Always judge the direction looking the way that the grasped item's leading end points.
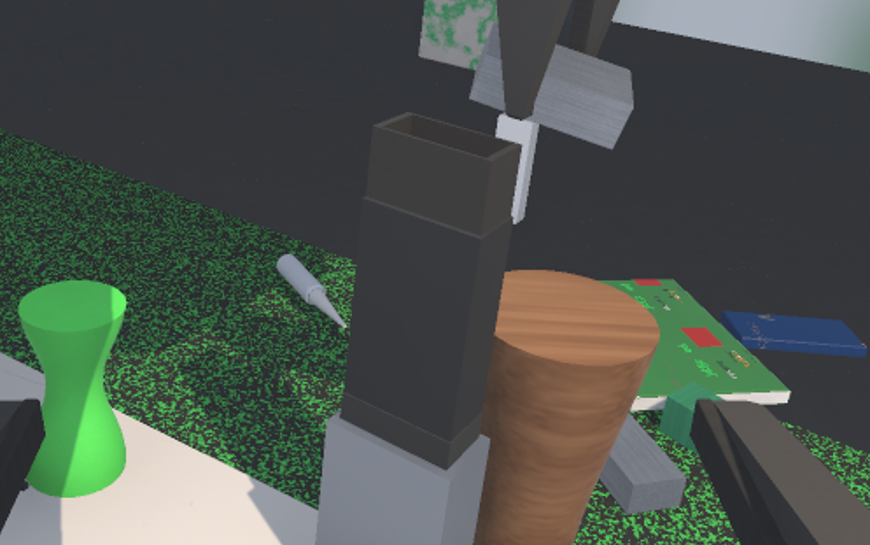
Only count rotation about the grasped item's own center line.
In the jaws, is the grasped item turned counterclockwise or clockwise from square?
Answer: Counterclockwise
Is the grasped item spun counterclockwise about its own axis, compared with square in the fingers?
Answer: Yes
